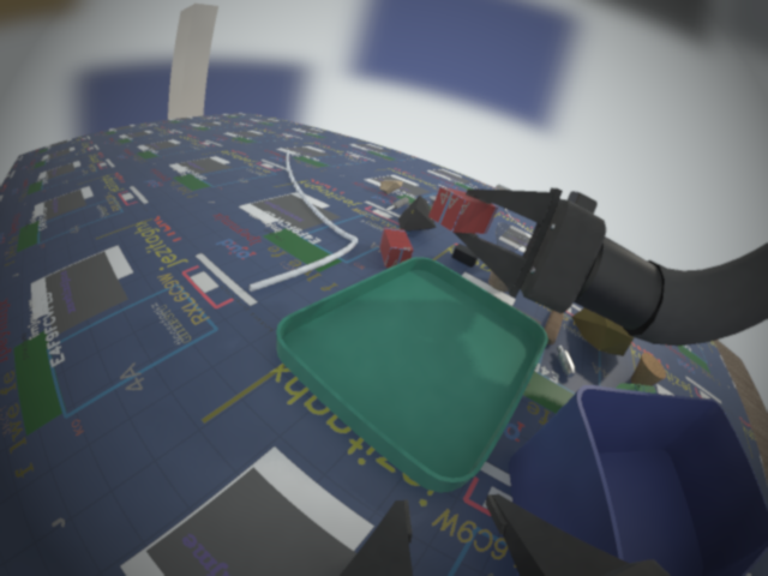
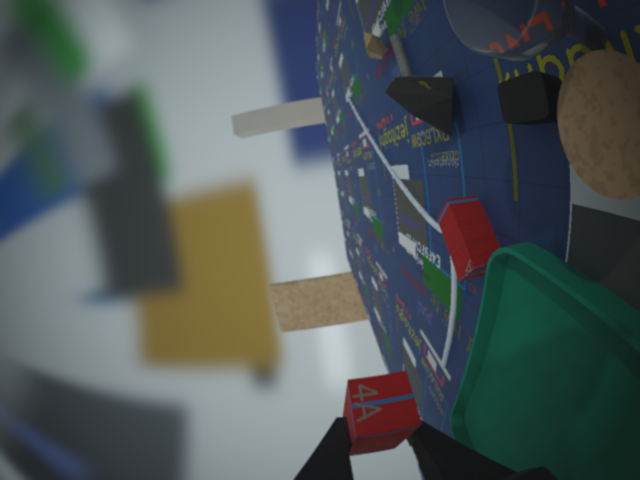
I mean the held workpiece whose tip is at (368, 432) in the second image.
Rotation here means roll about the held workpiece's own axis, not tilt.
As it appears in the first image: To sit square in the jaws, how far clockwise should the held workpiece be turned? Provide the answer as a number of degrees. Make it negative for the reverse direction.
-5

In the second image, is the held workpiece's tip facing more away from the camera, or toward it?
Away

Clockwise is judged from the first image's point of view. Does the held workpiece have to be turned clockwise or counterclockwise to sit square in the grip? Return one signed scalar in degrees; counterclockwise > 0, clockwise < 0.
5
